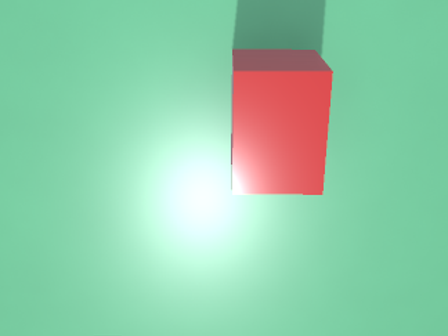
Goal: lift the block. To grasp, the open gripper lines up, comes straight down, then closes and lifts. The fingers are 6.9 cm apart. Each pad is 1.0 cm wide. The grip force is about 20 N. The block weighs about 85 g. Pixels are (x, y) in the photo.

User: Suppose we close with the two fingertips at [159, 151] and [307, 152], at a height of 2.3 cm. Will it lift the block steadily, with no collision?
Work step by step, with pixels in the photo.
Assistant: Way in: a finger hits the block at [313, 180].
Answer: No.
